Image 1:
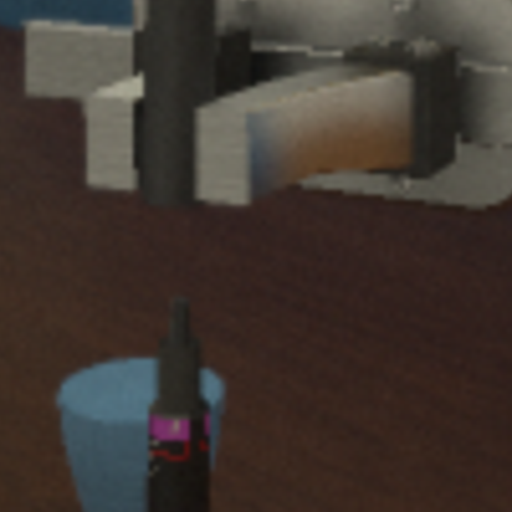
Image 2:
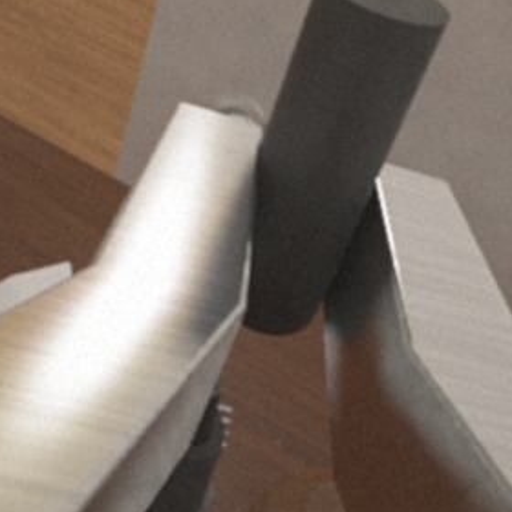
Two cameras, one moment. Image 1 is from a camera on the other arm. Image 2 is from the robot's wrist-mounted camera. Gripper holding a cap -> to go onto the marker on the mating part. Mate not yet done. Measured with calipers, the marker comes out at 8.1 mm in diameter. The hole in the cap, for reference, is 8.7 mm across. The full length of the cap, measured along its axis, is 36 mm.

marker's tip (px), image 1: (180, 299)
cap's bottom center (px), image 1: (175, 199)
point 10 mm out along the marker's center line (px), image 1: (180, 242)
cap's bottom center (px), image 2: (266, 290)
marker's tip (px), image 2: (212, 386)
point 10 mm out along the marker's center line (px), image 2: (235, 325)
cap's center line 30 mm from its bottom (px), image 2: (362, 49)
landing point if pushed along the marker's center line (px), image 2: (225, 397)
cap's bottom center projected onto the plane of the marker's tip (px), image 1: (174, 295)
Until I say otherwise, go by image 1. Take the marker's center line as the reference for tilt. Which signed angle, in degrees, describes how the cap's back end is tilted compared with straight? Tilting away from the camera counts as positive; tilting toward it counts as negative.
+1.9°
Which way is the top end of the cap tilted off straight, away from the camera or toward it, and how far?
Away from the camera, 1.9 degrees
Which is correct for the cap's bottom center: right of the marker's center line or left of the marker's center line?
left
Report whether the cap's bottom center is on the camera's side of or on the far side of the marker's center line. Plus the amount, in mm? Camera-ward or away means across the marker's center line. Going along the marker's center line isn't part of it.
far side, 1.7 mm
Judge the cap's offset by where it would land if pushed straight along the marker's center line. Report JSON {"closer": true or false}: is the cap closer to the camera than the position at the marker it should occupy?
{"closer": false}
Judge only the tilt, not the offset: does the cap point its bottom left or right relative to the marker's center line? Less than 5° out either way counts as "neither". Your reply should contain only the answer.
neither
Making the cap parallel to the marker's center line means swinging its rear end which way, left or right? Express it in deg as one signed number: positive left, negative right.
1.3
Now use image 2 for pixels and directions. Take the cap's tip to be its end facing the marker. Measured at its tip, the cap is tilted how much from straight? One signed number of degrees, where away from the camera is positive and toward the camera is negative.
+2.2°
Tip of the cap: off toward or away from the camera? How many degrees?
Away, 2.2°
